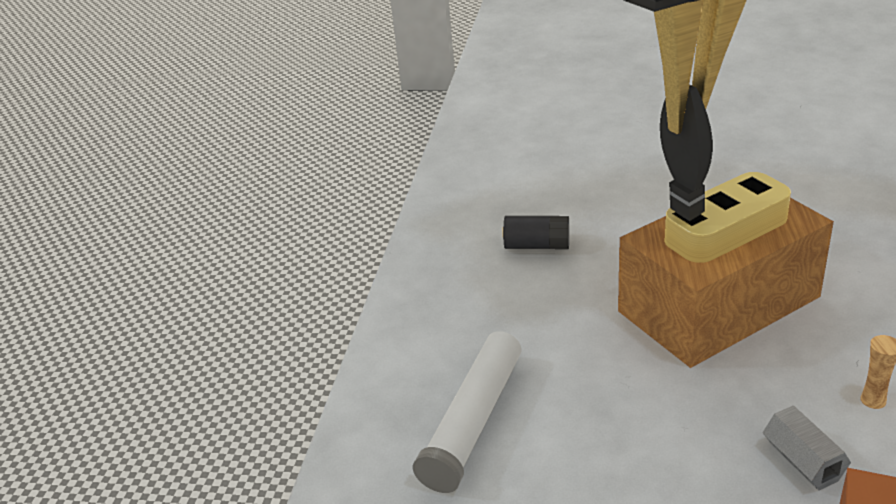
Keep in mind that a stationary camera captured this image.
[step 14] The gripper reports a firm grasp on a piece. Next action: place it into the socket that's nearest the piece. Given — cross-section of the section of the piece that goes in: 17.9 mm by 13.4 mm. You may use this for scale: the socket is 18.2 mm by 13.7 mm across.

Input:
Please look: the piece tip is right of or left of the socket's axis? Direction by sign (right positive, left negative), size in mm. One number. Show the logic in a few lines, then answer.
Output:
Tip at [687, 210], socket at [689, 216]
Gap along the axis ≈ 4.3 mm
Pushed straight in, it lands at [687, 216]
Its miss has a component of 2.7 px left
Scale that way ≈ 1.59 px/mm
Offset = 2.7 / 1.59 = 1.7 mm
Final answer: -1.7
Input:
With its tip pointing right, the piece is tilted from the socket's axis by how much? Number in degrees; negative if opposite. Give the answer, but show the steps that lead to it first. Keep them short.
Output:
Tip at [687, 210]
50 mm back along its center line: [686, 146]
If it were straight, that would be at [692, 143]
The difference has a component of 5.9 px left
At about 1.67 px/mm, that's 5.9 / 1.67 = 3.5 mm
Its tail end leans asin(3.5 / 50) = 4° that way, so its tip points right
Final answer: 4
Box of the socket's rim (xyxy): [672, 206, 707, 226]
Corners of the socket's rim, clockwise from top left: [672, 213], [687, 206], [707, 218], [691, 226]
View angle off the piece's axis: 52°
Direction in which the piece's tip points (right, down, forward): [0.17, 0.76, 0.63]
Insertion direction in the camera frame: [0.08, 0.81, 0.58]
